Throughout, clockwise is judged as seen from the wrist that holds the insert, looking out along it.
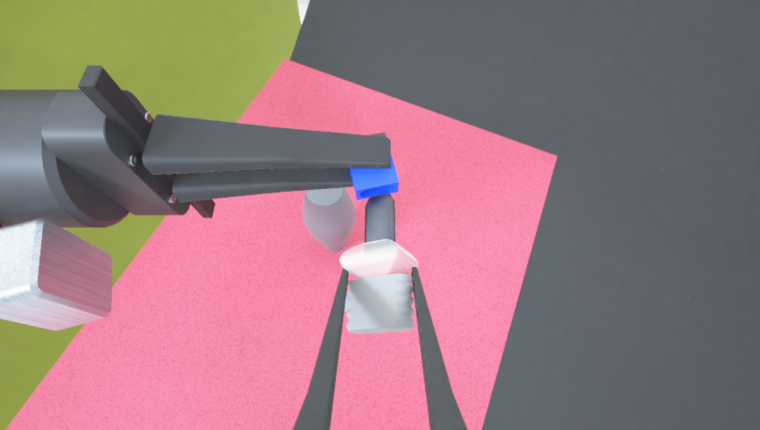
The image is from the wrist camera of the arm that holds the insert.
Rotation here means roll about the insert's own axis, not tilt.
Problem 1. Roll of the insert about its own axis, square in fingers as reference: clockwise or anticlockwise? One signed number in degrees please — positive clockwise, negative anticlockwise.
-27
